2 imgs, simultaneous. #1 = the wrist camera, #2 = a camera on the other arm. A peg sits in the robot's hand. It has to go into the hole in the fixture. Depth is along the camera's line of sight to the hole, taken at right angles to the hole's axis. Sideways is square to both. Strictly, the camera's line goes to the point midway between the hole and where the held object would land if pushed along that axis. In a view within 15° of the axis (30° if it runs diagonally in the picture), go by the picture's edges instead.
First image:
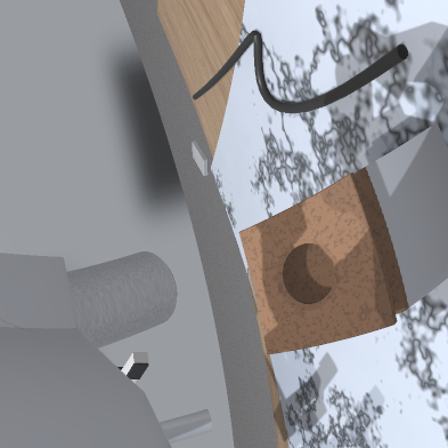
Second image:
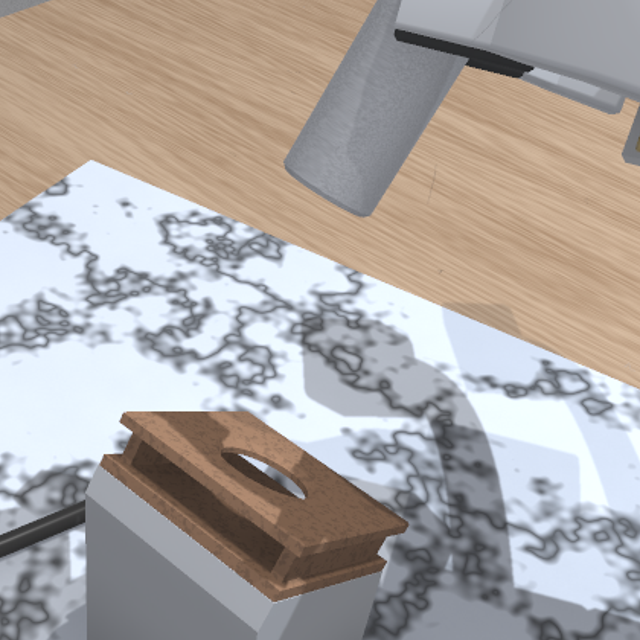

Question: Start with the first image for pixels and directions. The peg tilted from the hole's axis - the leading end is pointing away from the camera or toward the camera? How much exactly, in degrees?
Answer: 0°
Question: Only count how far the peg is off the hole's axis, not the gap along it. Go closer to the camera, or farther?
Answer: Closer.
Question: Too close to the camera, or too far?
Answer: Too far.
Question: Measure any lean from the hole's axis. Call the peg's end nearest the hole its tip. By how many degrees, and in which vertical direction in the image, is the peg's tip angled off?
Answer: 5° up
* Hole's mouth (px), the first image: (305, 275)
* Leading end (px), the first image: (152, 287)
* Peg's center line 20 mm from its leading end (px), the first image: (86, 309)
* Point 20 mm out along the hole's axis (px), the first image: (271, 294)
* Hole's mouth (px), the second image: (267, 467)
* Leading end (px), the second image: (324, 192)
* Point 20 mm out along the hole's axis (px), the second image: (309, 388)
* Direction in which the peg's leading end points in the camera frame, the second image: [-0.49, 0.78, 0.38]
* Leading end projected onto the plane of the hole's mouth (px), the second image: (204, 434)
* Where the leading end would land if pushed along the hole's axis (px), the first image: (280, 242)
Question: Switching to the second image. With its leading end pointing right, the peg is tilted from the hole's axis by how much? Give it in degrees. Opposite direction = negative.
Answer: -5
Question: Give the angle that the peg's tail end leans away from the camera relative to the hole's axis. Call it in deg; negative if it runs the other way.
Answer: -2
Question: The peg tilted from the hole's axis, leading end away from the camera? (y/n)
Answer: Yes
